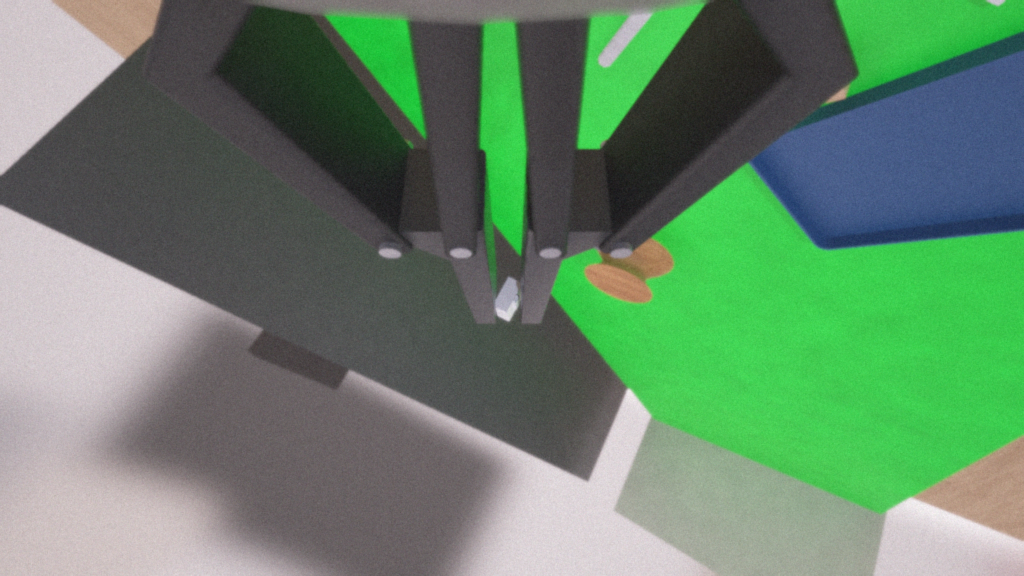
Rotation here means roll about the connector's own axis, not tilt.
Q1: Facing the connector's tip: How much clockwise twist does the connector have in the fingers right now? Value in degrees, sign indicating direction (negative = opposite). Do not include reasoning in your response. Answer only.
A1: -28
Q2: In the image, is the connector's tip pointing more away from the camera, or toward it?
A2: Away
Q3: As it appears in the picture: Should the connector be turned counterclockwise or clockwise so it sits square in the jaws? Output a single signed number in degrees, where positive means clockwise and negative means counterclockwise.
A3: -28
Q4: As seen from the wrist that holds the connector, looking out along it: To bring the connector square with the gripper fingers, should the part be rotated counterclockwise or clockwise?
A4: Counterclockwise
